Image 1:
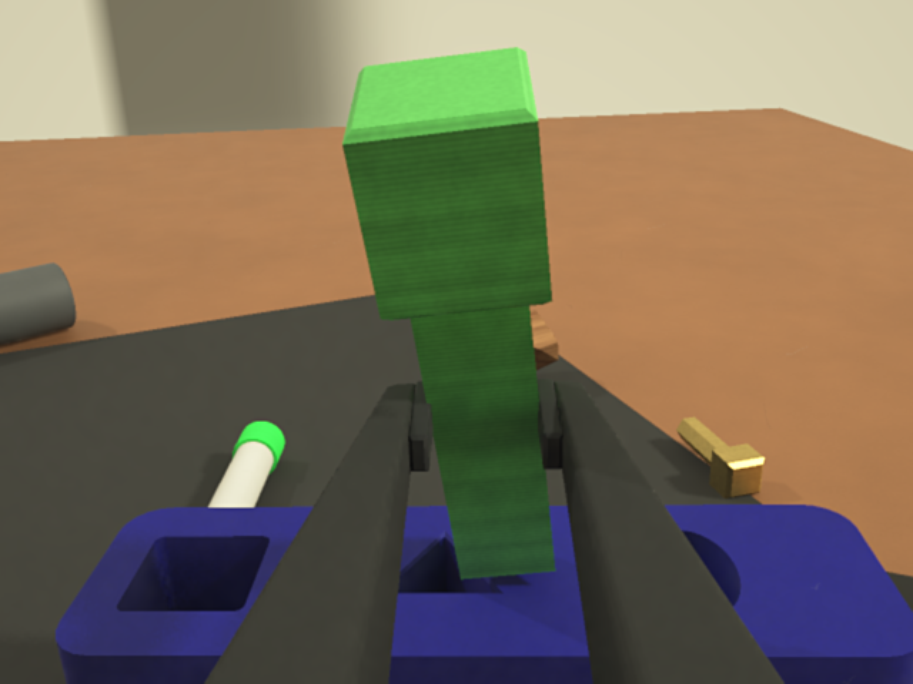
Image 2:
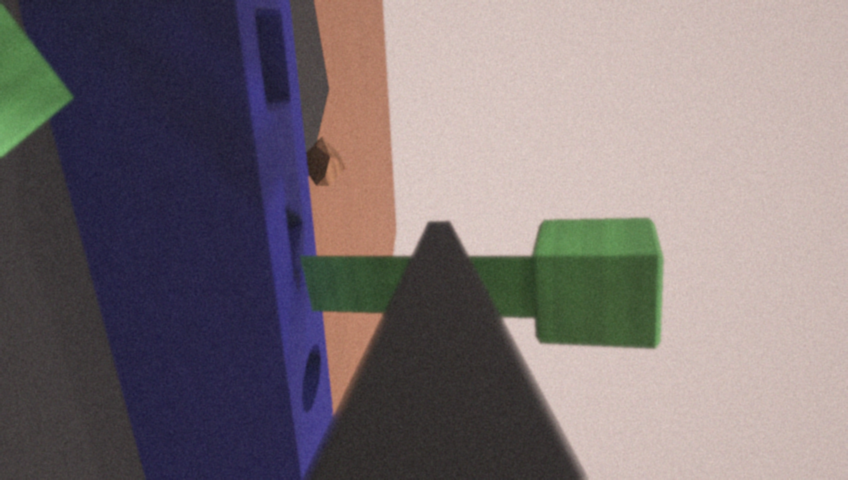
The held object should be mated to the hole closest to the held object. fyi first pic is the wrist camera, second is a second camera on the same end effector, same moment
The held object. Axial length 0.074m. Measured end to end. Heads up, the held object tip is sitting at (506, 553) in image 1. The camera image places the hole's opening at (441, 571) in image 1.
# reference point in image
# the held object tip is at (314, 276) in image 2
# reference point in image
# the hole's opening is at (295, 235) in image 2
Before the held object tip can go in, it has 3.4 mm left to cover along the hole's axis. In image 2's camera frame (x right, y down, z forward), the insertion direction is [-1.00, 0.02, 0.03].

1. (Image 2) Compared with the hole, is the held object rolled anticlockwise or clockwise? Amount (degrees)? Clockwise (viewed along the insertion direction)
anticlockwise, 0.9 degrees
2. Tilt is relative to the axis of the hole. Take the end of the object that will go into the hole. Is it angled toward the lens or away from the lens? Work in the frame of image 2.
Away from the lens
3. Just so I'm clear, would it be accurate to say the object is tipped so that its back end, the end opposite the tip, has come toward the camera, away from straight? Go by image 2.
Yes
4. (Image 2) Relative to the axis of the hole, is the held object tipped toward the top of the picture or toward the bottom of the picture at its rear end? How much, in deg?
down, 0.9 degrees
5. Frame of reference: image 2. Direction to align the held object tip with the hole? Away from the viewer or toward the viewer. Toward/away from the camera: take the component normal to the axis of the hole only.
toward
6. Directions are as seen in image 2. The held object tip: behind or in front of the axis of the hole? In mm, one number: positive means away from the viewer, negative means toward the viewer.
4
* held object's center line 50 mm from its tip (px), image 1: (467, 278)
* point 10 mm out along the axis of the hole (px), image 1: (439, 515)
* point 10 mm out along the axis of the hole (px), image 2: (339, 234)
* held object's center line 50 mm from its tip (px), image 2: (532, 278)
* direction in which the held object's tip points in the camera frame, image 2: [-0.95, 0.01, 0.30]
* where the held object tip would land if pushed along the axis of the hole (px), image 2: (299, 276)
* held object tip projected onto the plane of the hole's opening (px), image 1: (507, 572)
